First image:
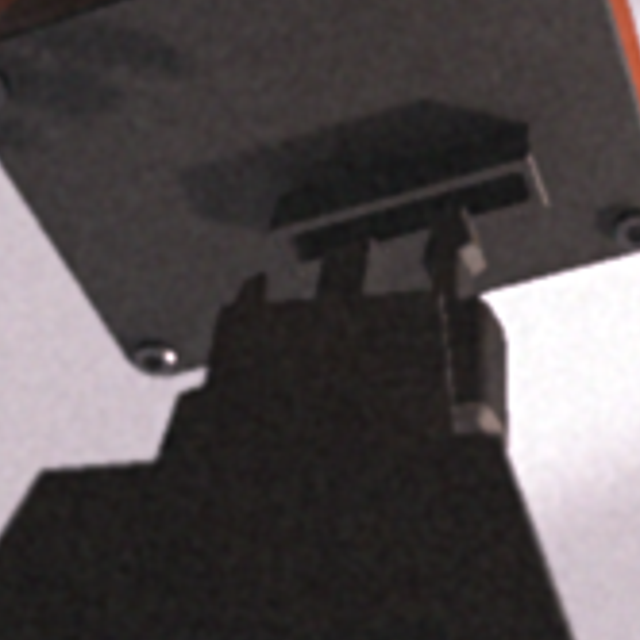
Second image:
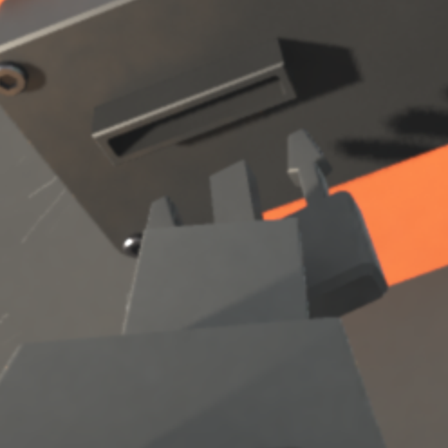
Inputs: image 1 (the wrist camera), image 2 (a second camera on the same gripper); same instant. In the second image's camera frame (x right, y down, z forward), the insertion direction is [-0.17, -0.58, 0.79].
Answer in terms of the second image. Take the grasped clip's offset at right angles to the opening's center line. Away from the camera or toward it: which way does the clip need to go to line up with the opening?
toward

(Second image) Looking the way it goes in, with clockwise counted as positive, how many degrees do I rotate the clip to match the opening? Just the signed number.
+6

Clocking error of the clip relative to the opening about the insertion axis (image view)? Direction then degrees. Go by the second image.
CCW 6 deg

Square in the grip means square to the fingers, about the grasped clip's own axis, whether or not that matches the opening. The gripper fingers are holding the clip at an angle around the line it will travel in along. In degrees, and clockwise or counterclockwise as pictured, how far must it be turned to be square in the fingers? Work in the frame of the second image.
23 degrees, clockwise

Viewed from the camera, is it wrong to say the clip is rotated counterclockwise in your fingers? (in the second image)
No

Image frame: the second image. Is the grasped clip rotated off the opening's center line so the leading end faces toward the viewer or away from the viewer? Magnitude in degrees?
3 degrees away
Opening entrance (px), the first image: [407, 218]
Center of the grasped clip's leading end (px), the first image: [356, 254]
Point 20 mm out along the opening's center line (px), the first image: [396, 319]
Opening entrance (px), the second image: [196, 117]
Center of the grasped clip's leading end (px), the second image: [232, 174]
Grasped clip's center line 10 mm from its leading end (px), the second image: [238, 216]
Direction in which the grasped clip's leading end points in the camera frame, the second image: [-0.18, -0.54, 0.82]
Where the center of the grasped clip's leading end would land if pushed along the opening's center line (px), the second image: [226, 128]
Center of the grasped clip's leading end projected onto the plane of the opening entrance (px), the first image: [366, 198]
